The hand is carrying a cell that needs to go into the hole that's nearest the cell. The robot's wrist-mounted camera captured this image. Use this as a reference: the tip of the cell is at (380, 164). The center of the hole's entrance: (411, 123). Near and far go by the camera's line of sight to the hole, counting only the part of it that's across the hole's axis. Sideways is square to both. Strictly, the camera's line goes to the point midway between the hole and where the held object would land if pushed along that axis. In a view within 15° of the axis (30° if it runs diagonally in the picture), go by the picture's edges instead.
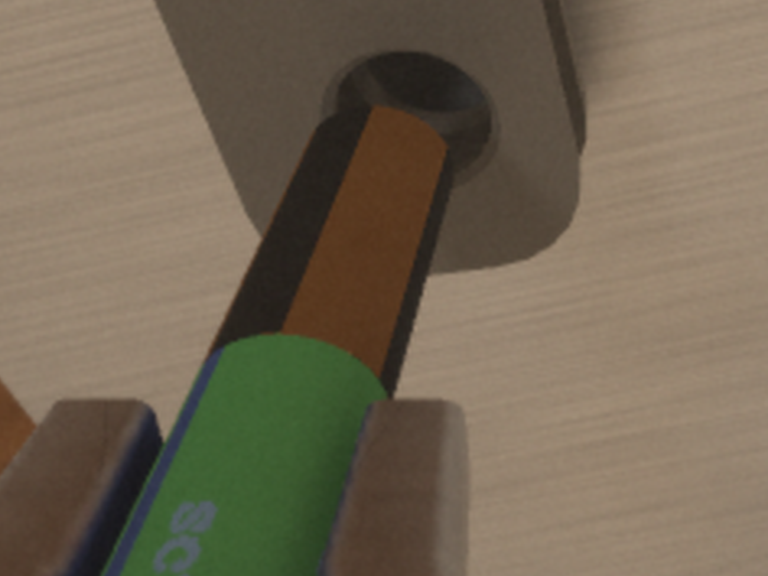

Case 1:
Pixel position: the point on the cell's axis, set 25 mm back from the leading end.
(328, 307)
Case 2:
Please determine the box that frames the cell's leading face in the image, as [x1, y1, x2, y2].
[306, 104, 454, 221]
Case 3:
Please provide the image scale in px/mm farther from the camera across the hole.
6.2
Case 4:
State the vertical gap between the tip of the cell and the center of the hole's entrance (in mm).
9
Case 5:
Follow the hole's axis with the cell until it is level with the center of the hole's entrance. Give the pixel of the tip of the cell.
(396, 123)
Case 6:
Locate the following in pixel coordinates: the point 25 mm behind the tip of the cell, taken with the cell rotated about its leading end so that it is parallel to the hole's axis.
(328, 307)
